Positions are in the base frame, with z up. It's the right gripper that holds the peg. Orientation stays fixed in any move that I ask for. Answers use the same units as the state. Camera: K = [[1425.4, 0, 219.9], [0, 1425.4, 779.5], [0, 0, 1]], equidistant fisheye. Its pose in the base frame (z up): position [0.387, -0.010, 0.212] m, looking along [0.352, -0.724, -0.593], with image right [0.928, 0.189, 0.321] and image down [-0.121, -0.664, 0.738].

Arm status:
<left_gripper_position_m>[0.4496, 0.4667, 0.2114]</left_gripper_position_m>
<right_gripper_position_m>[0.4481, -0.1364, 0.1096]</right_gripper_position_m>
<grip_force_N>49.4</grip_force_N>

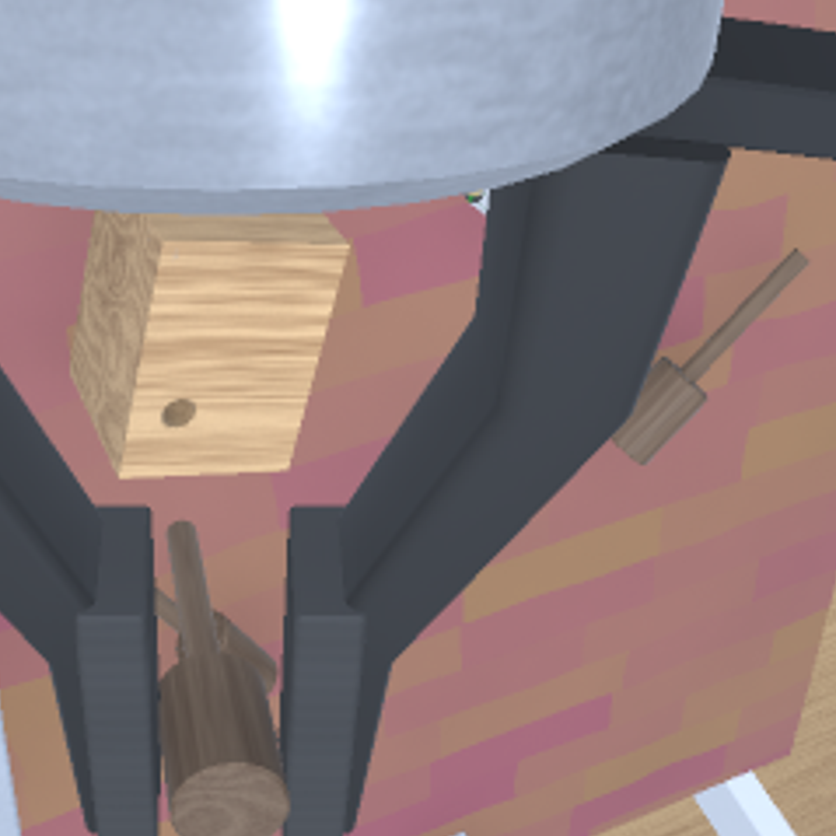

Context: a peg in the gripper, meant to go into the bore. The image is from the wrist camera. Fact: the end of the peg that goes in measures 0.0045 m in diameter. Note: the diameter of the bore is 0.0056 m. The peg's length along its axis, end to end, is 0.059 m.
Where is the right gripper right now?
[0.4481, -0.1364, 0.1096]
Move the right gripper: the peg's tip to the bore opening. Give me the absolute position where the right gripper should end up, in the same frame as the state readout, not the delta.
[0.4571, -0.1358, 0.0805]
